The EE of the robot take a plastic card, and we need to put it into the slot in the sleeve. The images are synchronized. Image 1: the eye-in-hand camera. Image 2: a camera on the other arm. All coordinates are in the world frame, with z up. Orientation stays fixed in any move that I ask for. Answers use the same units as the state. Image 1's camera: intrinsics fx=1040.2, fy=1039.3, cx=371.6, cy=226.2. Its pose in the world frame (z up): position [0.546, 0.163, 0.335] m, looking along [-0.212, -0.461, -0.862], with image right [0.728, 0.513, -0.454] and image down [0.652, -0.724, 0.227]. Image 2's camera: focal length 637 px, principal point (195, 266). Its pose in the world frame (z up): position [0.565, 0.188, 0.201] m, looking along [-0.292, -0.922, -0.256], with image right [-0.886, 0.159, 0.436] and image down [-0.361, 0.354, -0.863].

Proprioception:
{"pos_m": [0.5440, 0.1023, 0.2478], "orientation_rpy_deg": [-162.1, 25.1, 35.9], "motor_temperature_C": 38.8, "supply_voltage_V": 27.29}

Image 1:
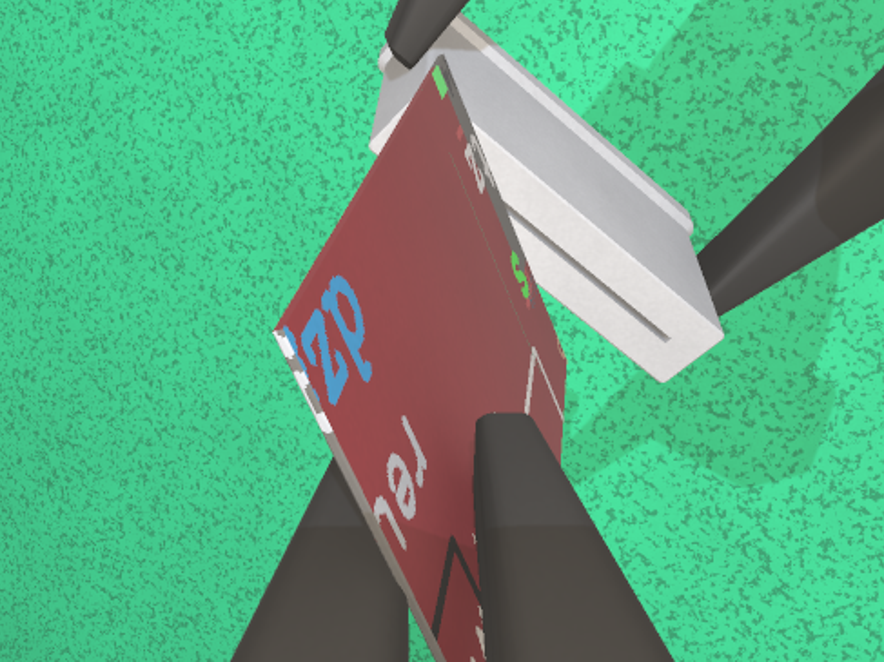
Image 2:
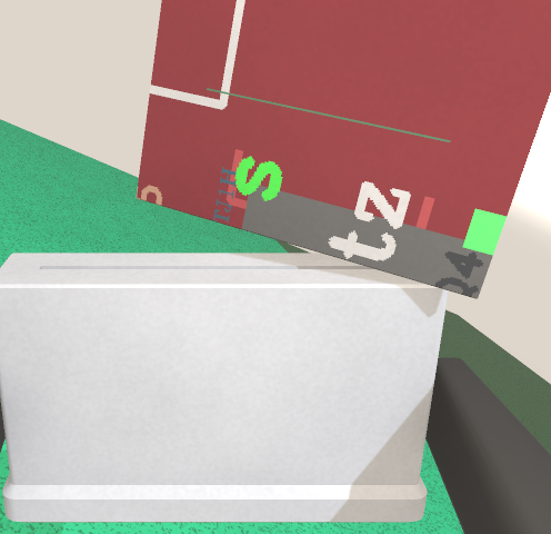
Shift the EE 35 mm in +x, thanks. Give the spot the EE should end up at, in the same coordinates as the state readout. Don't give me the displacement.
[0.5790, 0.1023, 0.2478]

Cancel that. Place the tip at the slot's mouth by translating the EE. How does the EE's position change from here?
[0.0080, -0.0024, -0.0085]
